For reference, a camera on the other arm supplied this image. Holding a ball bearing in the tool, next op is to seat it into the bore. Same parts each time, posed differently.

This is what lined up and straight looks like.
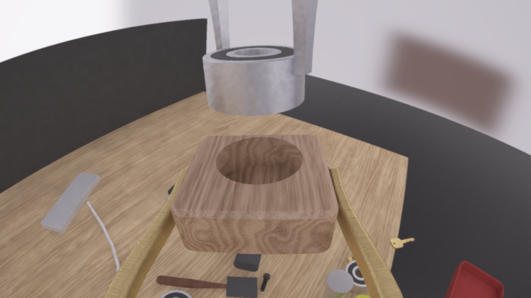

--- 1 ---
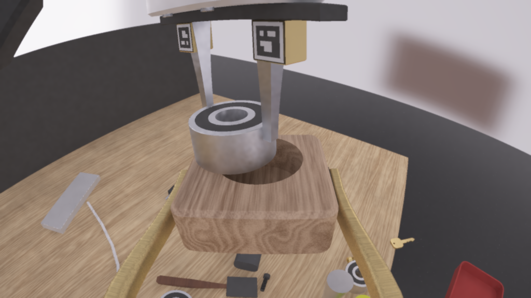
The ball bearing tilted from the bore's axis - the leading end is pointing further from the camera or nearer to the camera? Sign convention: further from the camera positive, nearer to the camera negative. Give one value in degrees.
0
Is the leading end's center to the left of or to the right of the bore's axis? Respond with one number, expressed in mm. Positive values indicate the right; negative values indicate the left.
-12.5
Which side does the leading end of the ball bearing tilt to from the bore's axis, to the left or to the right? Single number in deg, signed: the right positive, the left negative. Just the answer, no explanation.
0
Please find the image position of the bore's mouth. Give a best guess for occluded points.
(259, 157)
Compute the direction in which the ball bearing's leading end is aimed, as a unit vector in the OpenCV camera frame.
[0.04, 0.86, 0.50]

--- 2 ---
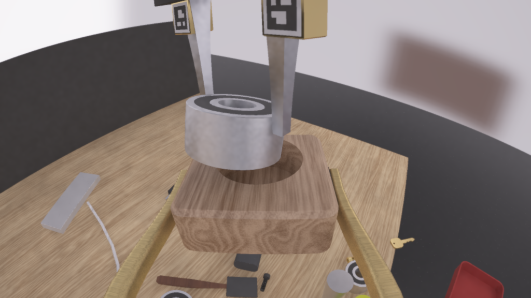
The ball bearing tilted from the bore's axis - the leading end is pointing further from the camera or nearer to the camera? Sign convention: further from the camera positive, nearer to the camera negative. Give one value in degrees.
-8
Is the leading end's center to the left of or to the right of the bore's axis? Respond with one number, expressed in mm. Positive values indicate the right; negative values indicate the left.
-12.6
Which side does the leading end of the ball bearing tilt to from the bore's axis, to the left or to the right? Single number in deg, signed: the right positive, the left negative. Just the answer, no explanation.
-10
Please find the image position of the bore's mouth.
(259, 157)
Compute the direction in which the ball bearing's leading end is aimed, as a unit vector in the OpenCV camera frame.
[-0.13, 0.92, 0.36]
